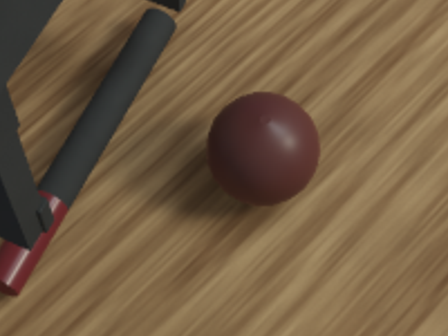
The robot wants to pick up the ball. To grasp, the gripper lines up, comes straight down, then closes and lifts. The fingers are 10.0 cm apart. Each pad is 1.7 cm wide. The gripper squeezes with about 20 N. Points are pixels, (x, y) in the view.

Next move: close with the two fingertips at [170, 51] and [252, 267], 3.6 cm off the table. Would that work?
No
